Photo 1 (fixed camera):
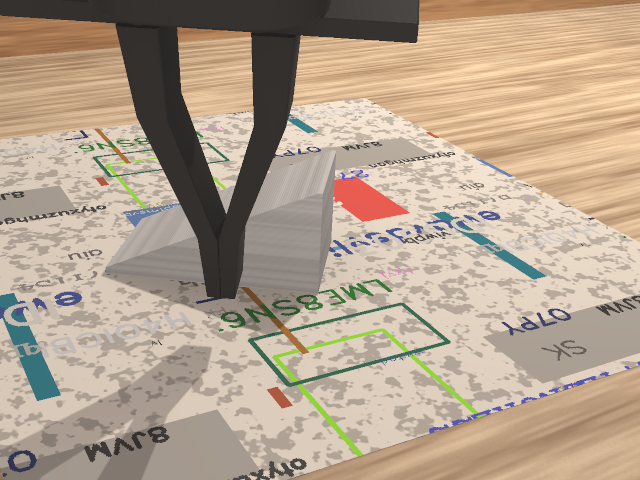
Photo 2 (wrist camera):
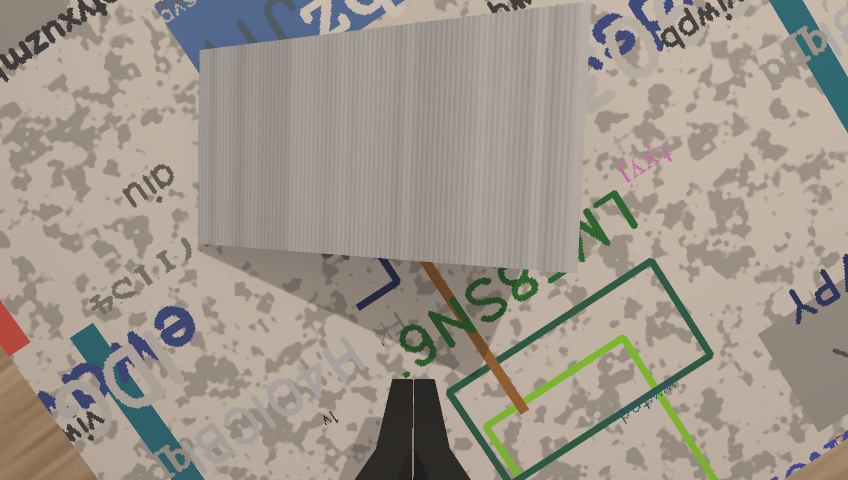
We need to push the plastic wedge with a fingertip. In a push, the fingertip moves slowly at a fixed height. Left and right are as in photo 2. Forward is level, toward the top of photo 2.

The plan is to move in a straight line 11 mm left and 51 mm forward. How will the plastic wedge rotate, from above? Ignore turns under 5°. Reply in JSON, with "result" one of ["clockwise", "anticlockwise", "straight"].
{"result": "clockwise"}

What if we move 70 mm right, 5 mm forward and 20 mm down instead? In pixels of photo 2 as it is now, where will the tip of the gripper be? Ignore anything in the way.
[658, 363]

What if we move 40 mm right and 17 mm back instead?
[575, 474]
